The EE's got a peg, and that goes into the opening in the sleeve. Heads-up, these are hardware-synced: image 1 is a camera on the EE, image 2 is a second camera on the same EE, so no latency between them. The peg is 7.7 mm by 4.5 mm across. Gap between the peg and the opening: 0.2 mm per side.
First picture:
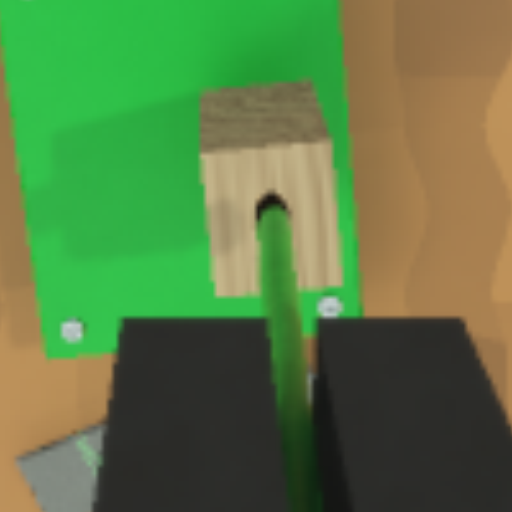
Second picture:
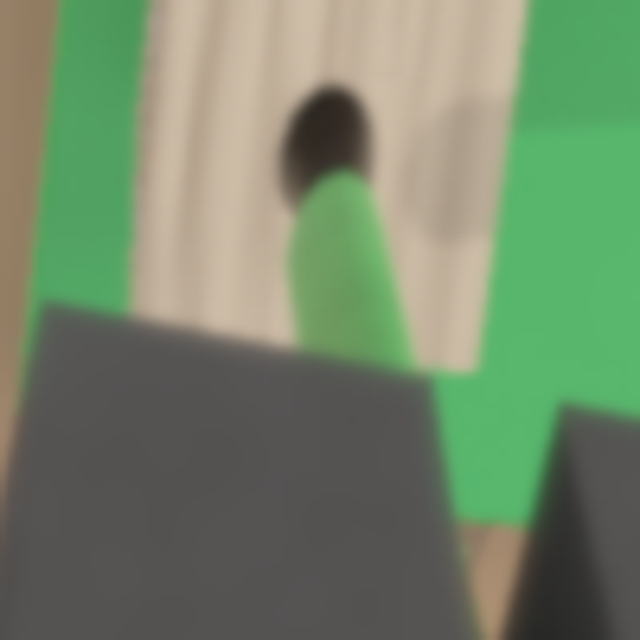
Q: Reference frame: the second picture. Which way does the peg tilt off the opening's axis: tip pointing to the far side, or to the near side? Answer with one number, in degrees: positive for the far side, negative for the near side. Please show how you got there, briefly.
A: If it were straight, the peg would be seen about 20° from end-on
It's seen about 18° from end-on
Its back end leans 20 - 18 = 2° to the near side, so its tip points to the far side
Answer: 2
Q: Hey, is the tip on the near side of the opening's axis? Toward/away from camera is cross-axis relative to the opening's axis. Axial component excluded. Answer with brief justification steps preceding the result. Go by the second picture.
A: The second picture: tip at [332, 245], opening at [326, 161]
The first picture: tip at [273, 232], opening at [272, 220]
Let g be the gap along the axis, d the offset away from the second picture's camera, and s the offset to the right in the second picture
s ≈ -0.1 mm
In the second picture it looks 4.1 mm out along the axis: 0.33 g + 0.94 d = 4.1
In the first picture it looks 1.6 mm out along the axis: 0.32 g - 0.93 d + 0.15 s = 1.6
Solving: g = 8.8 mm, d = 1.3 mm
Answer: No
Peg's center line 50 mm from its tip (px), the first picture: [290, 423]
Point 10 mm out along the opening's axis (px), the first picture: [276, 244]
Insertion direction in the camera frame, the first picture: [0.00, -0.27, 0.96]
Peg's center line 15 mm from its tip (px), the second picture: [352, 347]
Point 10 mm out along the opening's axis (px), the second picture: [333, 229]
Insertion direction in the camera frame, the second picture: [0.00, -0.27, 0.96]
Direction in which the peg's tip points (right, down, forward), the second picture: [-0.03, -0.22, 0.97]
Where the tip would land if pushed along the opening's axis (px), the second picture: [326, 185]
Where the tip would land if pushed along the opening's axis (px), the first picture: [270, 211]
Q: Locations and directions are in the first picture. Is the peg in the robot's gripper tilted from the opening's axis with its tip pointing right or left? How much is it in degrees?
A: Right, 1 deg
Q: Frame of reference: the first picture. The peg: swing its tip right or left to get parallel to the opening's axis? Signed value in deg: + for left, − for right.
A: 1
